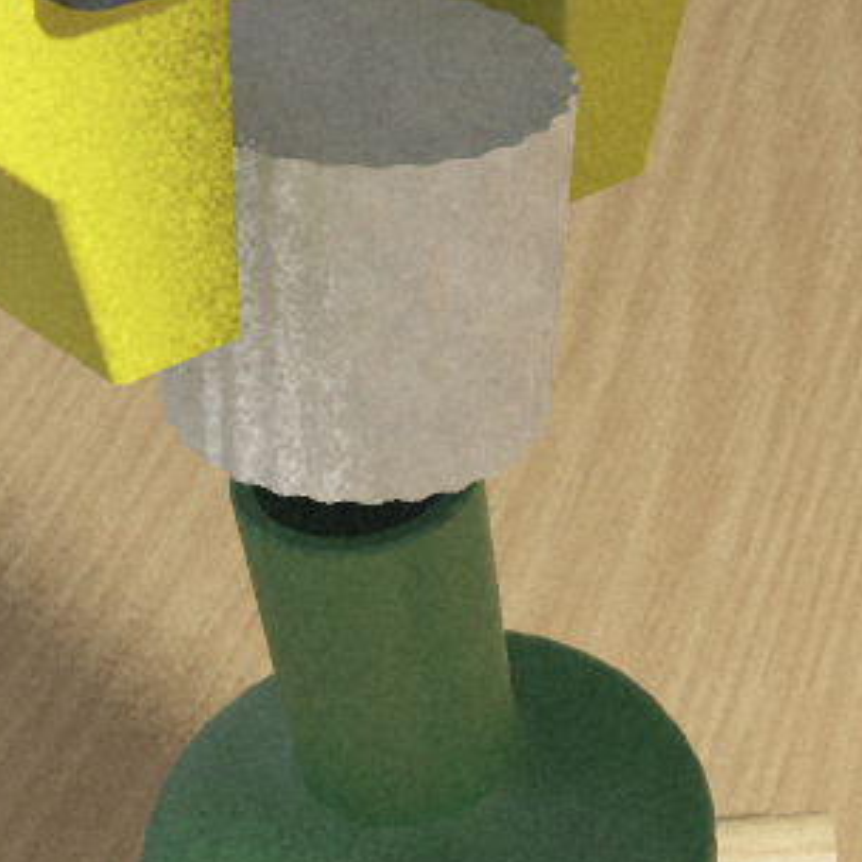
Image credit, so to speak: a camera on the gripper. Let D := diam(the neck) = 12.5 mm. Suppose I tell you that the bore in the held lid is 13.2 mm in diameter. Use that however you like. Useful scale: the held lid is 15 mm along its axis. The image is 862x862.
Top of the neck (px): [354, 466]
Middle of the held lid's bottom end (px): [356, 394]
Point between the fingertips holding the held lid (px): [330, 227]
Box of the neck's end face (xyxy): [228, 385, 480, 553]
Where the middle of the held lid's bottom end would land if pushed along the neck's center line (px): [367, 457]
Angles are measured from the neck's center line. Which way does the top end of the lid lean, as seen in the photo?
Right
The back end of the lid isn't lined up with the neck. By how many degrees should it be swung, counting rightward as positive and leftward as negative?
-10°
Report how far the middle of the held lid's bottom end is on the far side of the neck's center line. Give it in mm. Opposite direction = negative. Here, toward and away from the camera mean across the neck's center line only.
0
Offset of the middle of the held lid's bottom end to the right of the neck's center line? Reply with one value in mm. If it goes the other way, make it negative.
+1
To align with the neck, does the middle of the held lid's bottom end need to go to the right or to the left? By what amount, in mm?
Left, 1 mm
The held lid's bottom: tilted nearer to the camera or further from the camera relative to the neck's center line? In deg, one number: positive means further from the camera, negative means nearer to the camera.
-6
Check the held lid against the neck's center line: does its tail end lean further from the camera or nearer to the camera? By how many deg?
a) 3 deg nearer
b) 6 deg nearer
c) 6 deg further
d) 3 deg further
c
